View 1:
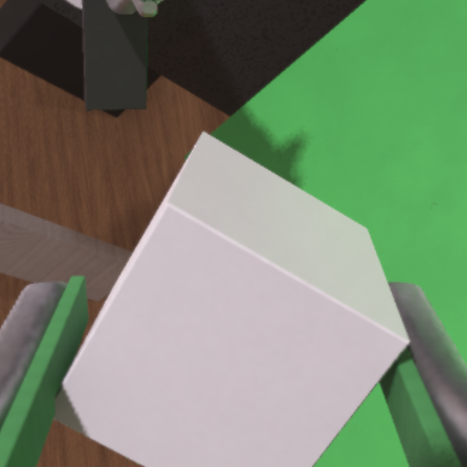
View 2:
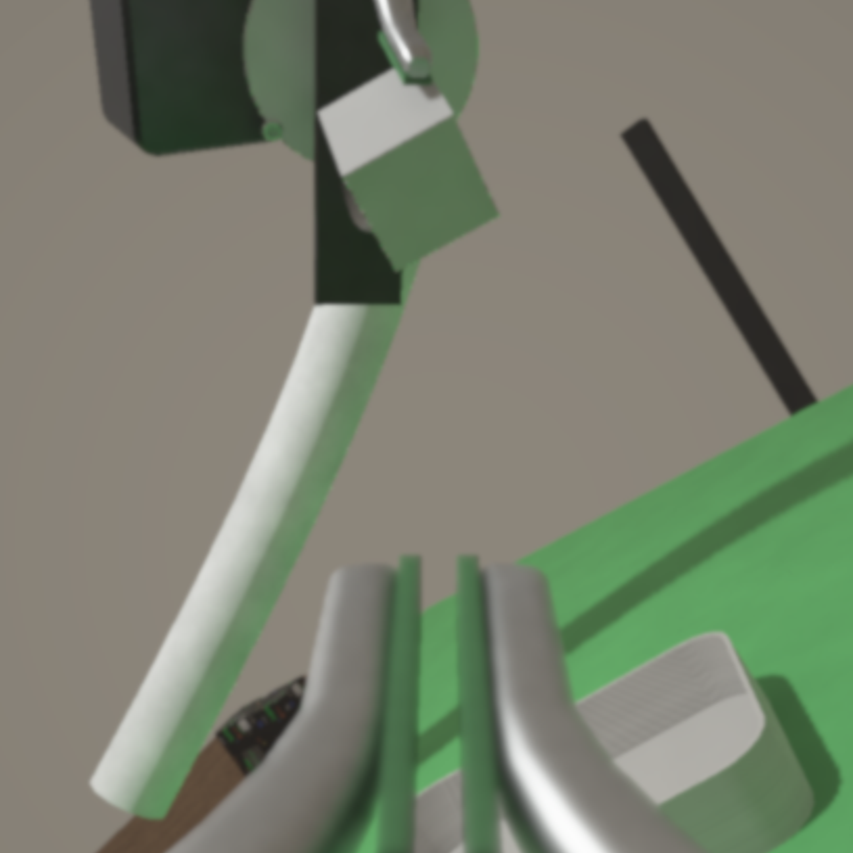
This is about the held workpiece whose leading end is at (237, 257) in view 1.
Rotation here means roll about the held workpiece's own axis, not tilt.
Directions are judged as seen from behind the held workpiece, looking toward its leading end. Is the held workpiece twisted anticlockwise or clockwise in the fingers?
Clockwise

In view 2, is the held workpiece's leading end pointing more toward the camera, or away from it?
Toward

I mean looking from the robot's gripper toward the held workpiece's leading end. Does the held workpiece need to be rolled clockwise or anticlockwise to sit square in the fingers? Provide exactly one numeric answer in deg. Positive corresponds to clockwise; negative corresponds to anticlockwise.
-30

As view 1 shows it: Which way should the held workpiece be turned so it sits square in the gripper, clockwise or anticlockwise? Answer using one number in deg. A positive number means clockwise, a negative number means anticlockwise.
-30

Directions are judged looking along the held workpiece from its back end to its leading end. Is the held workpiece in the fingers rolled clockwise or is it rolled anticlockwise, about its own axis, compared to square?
Clockwise
